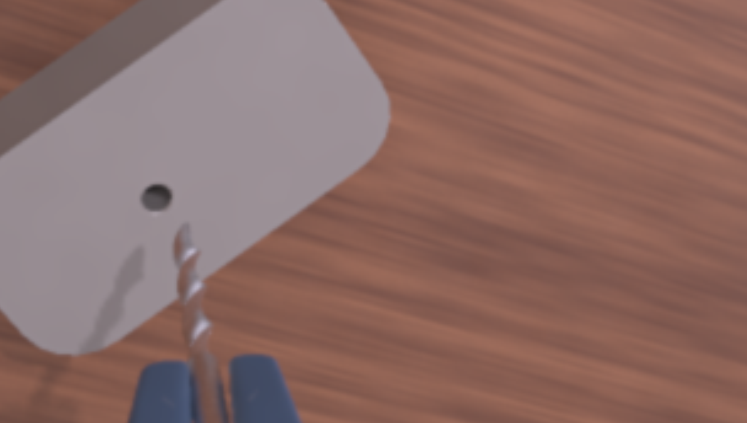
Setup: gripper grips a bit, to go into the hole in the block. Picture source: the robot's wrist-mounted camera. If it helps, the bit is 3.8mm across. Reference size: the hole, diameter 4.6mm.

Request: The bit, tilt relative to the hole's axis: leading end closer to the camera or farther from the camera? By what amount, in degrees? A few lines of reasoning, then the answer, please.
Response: If it were straight, the bit would be seen about 33° from end-on
It's seen about 26° from end-on
Its back end leans 33 - 26 = 7° closer to the camera, so its leading end points farther from the camera
Answer: Farther, 7 deg

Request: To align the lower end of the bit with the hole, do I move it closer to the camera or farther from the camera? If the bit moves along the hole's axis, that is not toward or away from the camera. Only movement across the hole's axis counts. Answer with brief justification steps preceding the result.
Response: Leading end at (184, 235), hole at (156, 199)
Gap along the axis ≈ 17.8 mm
Pushed straight in, it lands at (162, 171)
Its miss has a component of 23.6 px closer to the camera
Scale that way ≈ 5.96 px/mm
Offset = 23.6 / 5.96 = 4.0 mm
Answer: Farther

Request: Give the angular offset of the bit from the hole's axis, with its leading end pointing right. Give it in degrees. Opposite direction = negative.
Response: 5

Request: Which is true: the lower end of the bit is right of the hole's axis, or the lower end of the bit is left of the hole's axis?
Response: Right

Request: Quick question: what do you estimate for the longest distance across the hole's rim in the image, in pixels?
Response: 31 px

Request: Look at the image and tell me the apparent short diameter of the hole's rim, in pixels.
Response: 27 px

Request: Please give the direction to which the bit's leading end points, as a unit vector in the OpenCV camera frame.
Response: [-0.10, -0.20, 0.98]

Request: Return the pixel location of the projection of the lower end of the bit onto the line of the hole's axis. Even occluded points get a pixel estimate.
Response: (178, 264)
